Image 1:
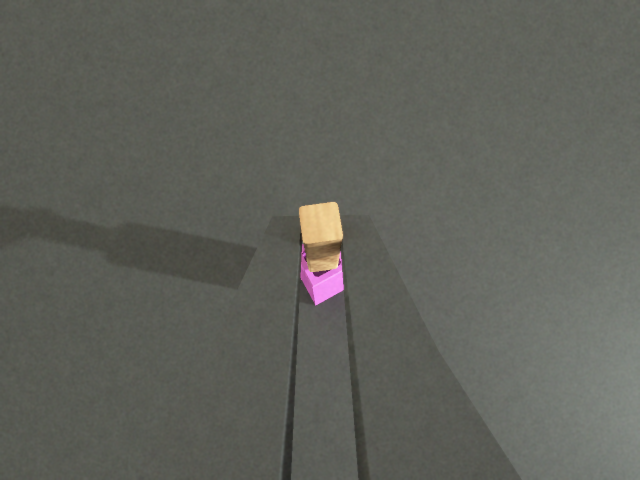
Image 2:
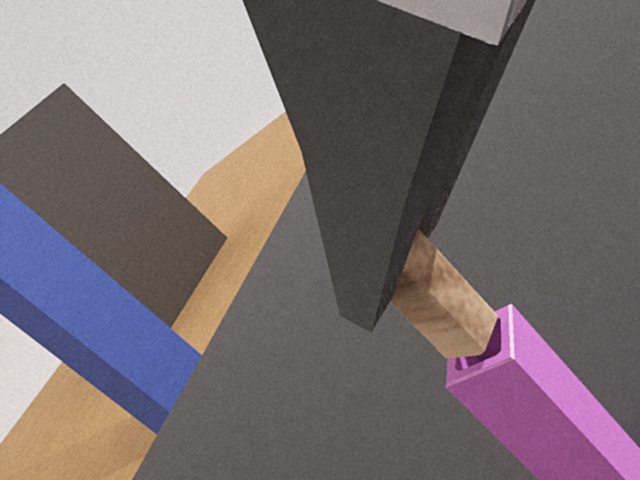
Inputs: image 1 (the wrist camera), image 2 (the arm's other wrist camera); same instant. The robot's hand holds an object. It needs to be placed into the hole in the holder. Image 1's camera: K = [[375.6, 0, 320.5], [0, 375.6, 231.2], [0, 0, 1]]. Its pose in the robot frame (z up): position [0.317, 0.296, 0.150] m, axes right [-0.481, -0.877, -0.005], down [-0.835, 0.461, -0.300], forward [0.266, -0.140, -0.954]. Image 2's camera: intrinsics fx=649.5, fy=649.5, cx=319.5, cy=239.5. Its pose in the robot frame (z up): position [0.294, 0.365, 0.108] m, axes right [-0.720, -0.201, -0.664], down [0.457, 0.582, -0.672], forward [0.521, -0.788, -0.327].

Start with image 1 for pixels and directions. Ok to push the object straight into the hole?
No. Twist the object 21 degrees anticlockwise, as seen from its back end. Then guide it straight in.
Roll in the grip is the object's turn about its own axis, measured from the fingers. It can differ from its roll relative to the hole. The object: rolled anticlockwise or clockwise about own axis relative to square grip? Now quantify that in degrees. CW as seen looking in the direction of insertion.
7 degrees anticlockwise
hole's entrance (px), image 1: [321, 257]
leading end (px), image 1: [321, 256]
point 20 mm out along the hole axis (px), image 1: [321, 238]
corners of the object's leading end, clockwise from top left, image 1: [305, 244], [333, 240], [338, 268], [308, 272]
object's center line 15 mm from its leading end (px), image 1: [321, 241]
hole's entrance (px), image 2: [478, 343]
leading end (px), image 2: [470, 336]
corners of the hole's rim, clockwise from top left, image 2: [457, 335], [500, 315], [501, 352], [455, 372]
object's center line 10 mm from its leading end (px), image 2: [434, 297]
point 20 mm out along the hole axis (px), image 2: [403, 264]
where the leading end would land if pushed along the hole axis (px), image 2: [478, 343]
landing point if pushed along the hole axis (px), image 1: [321, 257]
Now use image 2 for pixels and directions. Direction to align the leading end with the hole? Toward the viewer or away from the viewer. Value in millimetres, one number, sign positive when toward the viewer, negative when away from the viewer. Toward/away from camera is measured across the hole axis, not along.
0
